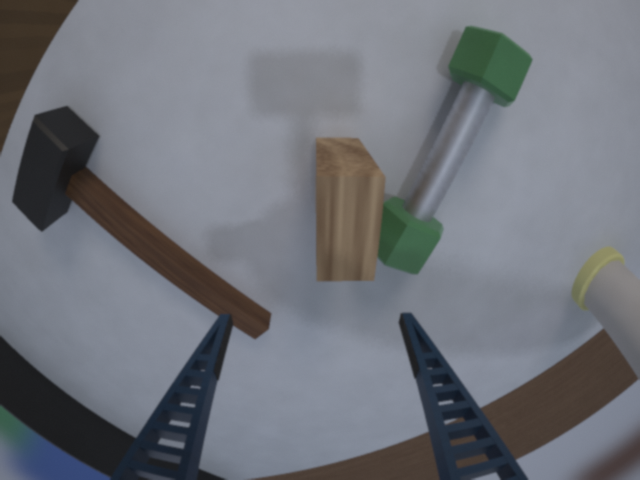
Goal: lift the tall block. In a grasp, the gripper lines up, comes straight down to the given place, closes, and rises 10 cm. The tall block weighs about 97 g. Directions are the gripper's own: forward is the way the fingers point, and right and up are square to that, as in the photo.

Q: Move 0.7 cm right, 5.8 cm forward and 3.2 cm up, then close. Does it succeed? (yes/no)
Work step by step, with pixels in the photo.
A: Open fingertips: [259, 200] and [394, 200]
Their height above the table: 6.5 cm
Way in: clear.
The fingers overlap it by 2.7 cm from their tips.
Width at the pads: 3.3 cm
Once gripped, the pads press on it head-on.
Weight: about 97 g
Center of mass: [341, 197], 0.6 cm horizontally from the middle of where it's gripped
The pads can hold that.
Answer: yes

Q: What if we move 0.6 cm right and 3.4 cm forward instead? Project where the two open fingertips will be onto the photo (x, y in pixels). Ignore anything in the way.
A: [255, 274] and [395, 273]

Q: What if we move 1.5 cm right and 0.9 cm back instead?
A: [262, 335] and [436, 329]

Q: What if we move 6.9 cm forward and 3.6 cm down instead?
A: [261, 286] and [369, 286]

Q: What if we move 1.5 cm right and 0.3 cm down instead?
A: [266, 324] and [429, 320]
